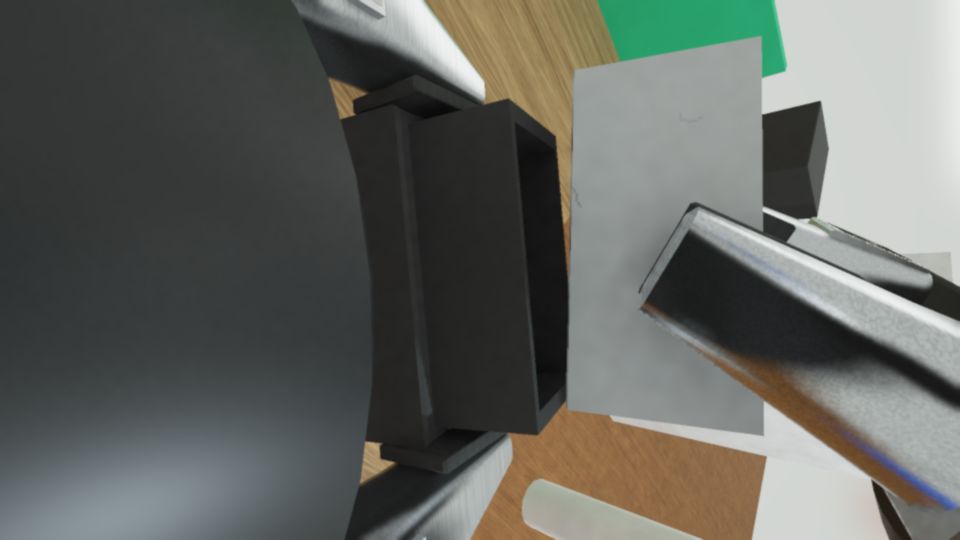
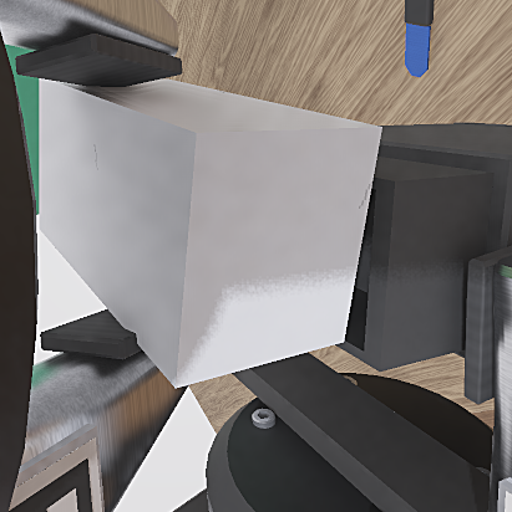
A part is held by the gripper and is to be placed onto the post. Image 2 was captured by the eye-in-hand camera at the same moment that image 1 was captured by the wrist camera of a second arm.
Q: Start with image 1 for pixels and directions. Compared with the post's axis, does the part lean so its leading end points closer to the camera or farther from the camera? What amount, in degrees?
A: 0°
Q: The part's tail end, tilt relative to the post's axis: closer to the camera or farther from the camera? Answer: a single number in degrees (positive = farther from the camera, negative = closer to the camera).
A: 0
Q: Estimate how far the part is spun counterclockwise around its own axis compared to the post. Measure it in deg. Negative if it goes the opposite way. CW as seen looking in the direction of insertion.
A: -7
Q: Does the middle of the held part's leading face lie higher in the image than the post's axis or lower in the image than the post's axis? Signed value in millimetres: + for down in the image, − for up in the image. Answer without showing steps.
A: -2.4
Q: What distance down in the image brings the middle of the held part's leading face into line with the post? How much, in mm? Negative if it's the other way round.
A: 2.4
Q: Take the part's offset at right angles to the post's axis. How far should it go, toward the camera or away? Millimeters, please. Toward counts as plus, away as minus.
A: +8.1 mm
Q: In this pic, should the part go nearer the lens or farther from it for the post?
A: Nearer
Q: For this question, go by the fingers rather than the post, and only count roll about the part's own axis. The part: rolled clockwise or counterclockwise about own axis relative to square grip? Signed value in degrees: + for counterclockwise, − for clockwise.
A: -18
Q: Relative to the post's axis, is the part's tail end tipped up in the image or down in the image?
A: Down
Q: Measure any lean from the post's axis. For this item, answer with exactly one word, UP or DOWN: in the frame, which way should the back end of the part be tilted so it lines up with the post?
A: UP
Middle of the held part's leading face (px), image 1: (587, 246)
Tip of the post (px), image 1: (548, 264)
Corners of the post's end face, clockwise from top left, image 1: (508, 98), (555, 136), (577, 386), (538, 435)
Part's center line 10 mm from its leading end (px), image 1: (647, 245)
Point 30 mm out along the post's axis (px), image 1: (757, 247)
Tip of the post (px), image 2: (273, 234)
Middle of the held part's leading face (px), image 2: (239, 184)
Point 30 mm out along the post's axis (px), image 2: (93, 255)
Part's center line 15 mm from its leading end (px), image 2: (155, 191)
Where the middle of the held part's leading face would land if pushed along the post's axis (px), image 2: (266, 182)
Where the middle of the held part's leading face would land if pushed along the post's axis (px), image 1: (559, 249)
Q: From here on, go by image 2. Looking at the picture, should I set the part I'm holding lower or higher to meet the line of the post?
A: lower
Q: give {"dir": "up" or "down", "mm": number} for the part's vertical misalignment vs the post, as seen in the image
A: {"dir": "up", "mm": 8.5}
